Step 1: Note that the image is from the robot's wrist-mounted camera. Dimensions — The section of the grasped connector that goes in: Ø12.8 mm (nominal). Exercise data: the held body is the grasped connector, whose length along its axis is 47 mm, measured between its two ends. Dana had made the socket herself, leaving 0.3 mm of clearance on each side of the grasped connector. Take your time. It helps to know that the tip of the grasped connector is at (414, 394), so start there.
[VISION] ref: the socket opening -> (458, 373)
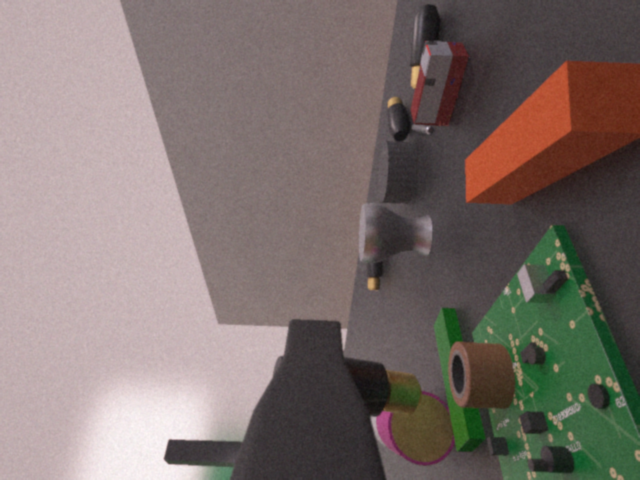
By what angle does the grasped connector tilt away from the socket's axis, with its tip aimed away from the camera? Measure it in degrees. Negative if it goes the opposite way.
18.0
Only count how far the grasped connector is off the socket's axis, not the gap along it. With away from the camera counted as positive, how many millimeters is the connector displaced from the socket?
-6.9 mm
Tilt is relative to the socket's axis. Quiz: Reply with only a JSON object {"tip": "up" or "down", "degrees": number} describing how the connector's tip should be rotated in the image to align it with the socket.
{"tip": "up", "degrees": 5.4}
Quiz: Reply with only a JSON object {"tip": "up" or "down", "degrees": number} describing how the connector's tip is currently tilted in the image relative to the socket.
{"tip": "down", "degrees": 5.4}
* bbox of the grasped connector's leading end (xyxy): [407, 380, 421, 408]
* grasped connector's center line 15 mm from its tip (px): (373, 388)
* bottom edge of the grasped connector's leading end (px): (413, 408)
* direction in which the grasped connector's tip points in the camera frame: [0.94, 0.22, 0.26]
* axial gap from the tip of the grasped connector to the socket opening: 17.3 mm
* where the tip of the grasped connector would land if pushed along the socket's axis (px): (466, 396)
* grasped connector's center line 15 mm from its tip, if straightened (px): (369, 392)
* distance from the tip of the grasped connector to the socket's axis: 10.0 mm
